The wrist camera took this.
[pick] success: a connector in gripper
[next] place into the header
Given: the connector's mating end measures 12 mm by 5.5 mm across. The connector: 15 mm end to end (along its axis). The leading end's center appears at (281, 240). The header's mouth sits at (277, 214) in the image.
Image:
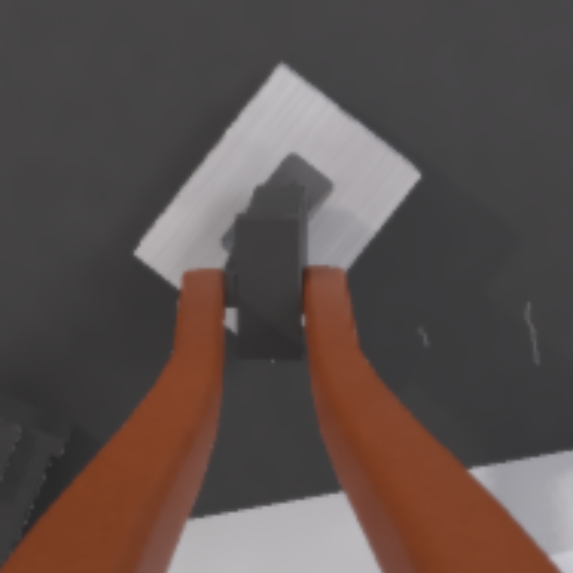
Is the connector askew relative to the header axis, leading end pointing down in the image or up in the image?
Up
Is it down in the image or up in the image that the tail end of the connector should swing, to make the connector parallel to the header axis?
Up
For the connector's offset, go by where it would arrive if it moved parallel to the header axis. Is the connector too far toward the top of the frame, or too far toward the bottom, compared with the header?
Too far toward the bottom
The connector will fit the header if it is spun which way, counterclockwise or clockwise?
clockwise
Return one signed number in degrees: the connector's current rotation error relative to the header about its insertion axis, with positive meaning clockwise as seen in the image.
-38
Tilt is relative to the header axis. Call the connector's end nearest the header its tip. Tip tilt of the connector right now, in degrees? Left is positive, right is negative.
-5°
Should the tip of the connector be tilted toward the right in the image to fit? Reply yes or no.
no
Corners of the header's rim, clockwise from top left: (291, 149), (337, 185), (263, 280), (216, 243)
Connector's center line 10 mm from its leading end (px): (273, 271)
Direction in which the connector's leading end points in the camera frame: [0.08, -0.14, 0.99]
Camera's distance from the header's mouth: 13.7 cm
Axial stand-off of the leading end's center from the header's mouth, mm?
Unclear from nearly end-on: probably 0 to 13 mm. A look from the side would settle it.
